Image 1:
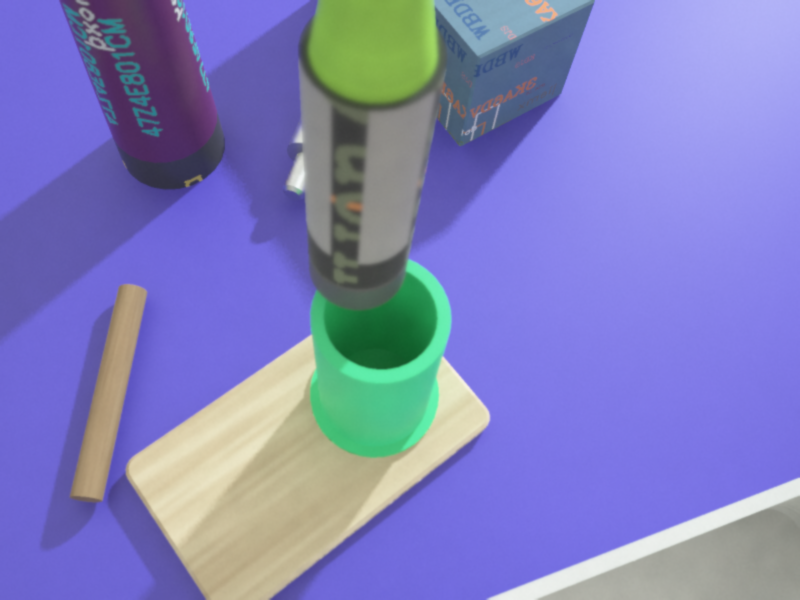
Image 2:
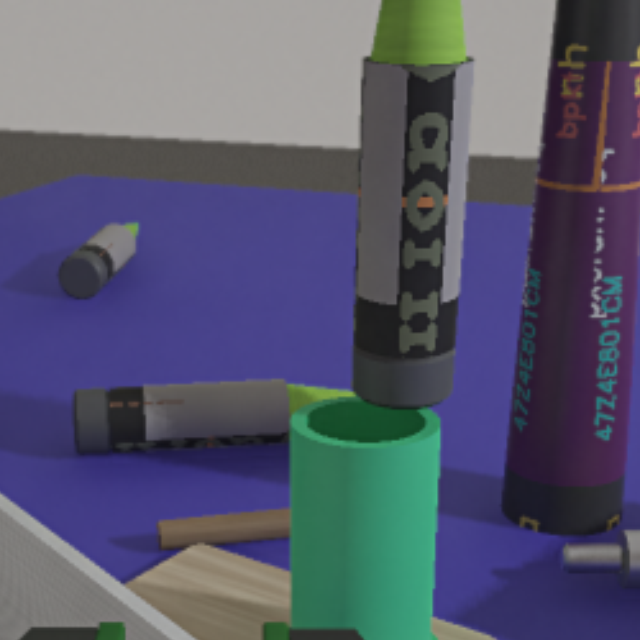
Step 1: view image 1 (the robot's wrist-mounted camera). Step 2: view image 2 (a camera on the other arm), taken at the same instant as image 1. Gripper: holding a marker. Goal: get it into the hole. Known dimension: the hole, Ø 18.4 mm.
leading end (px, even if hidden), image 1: (357, 268)
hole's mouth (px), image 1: (380, 316)
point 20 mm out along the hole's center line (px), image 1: (385, 258)
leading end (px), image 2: (401, 394)
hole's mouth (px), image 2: (365, 420)
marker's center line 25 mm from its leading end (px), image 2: (409, 236)
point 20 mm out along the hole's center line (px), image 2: (368, 292)
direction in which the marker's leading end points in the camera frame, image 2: [0.01, 0.92, 0.39]
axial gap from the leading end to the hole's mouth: 2.2 mm
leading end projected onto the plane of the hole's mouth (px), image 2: (400, 407)
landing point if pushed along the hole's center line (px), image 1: (357, 274)
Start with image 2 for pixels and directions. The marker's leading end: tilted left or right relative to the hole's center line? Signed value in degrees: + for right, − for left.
-1
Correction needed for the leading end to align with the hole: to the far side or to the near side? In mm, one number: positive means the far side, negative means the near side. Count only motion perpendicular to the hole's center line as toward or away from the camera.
-6.4
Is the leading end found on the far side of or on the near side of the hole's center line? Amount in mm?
6.4 mm to the far side
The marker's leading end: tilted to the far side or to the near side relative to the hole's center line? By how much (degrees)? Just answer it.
1° to the far side
